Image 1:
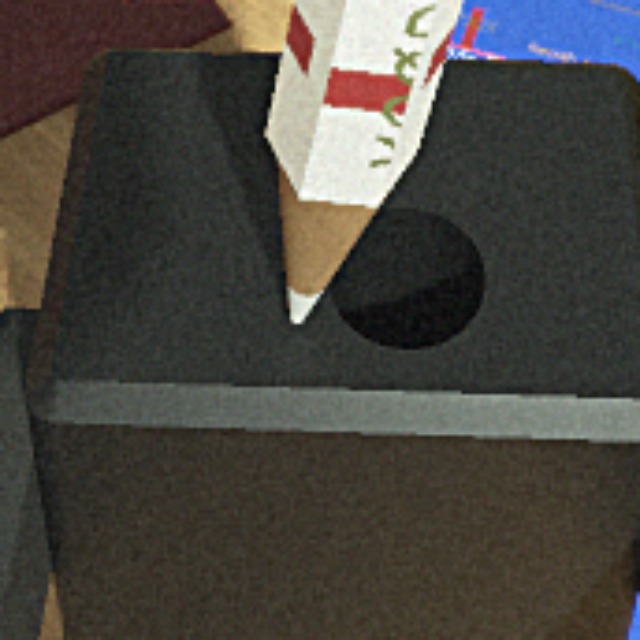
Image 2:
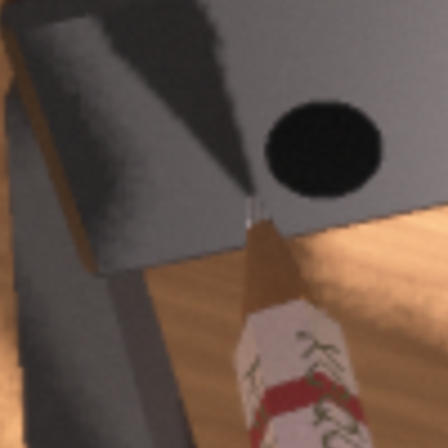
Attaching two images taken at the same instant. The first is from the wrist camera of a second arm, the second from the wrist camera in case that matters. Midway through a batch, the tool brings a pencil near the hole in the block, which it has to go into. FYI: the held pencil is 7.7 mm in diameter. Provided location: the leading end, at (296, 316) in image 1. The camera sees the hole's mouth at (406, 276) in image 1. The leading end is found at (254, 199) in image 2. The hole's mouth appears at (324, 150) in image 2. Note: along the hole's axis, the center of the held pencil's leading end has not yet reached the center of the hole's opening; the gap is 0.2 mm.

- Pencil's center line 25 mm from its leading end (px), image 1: (366, 47)
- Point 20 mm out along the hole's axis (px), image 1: (420, 47)
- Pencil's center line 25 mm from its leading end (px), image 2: (304, 417)
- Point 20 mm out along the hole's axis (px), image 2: (329, 314)
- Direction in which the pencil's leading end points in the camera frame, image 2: [-0.25, -0.49, 0.83]
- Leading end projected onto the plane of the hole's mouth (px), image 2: (254, 197)
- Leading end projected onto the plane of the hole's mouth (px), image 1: (296, 318)
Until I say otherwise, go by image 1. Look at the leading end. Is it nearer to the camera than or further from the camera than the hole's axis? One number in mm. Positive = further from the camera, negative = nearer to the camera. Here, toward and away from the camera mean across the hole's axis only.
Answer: -2.8
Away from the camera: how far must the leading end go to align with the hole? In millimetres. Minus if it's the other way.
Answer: 2.8
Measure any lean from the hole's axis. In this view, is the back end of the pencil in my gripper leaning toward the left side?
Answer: No
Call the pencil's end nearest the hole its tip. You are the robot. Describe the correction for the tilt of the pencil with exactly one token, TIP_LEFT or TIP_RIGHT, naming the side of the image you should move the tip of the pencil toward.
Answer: TIP_RIGHT
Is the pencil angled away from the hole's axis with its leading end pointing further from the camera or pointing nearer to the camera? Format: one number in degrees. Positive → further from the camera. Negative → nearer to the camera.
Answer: 3
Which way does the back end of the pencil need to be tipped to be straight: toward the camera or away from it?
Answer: The back end needs to be tipped away from the camera.
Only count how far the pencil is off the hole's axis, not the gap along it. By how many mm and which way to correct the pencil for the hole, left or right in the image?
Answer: 6.2 mm right
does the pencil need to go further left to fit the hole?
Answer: no
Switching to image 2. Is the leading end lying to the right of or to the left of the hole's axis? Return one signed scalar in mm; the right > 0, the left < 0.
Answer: -5.3
